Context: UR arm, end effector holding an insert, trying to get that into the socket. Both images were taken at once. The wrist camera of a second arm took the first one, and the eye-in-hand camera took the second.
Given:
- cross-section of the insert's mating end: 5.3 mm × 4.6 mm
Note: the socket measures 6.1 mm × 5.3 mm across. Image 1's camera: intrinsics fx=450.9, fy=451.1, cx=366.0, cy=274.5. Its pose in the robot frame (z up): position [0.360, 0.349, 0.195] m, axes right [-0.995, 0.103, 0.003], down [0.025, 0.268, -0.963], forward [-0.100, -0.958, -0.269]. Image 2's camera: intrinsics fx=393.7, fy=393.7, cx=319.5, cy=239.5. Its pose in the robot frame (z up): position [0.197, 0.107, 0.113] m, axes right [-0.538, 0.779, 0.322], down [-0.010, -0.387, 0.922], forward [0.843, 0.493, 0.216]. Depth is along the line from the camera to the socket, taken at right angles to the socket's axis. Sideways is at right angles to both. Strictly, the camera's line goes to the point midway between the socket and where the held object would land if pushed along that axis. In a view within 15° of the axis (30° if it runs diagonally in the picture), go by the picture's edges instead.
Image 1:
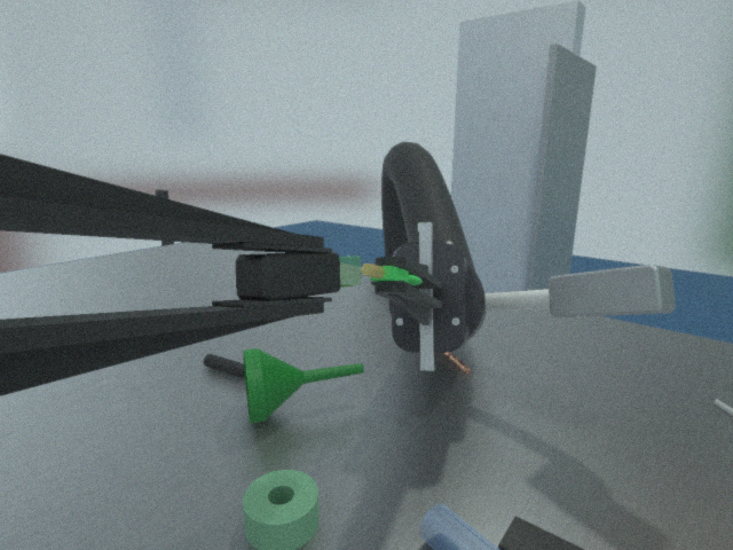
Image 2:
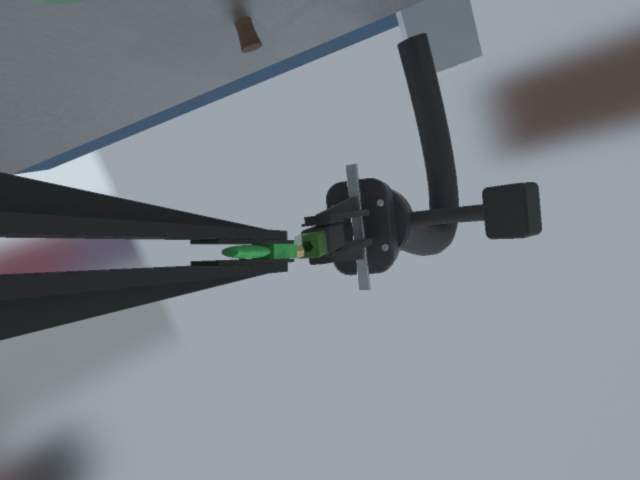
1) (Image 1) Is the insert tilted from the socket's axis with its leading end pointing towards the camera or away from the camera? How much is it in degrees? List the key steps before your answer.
Leading end at (366, 269)
30 mm back along its center line: (398, 277)
If it were straight, that would be at (405, 266)
The difference has a component of 6.8 px away from the camera
At about 1.94 px/mm, that's 6.8 / 1.94 = 3.5 mm
Its tail end leans asin(3.5 / 30) = 7° that way, so its leading end points towards the camera
Answer: 7° towards
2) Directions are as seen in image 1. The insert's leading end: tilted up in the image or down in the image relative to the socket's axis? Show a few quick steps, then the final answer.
Leading end at (366, 269)
30 mm back along its center line: (398, 277)
If it were straight, that would be at (405, 266)
The difference has a component of 10.8 px down in the image
At about 2.25 px/mm, that's 10.8 / 2.25 = 4.8 mm
Its tail end leans asin(4.8 / 30) = 9° that way, so its leading end points up in the image
Answer: Up
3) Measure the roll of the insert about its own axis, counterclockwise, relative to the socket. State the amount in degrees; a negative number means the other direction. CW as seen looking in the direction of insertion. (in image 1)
-4
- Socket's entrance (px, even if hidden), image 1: (349, 270)
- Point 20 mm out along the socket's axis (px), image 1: (379, 268)
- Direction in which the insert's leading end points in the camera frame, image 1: [-0.48, -0.11, -0.87]
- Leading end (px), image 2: (299, 250)
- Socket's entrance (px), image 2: (307, 246)
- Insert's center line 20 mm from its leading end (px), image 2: (276, 251)
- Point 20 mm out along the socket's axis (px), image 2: (292, 254)
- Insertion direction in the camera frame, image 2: [0.27, -0.14, 0.95]
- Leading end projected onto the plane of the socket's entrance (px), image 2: (307, 247)
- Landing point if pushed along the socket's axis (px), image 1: (349, 270)
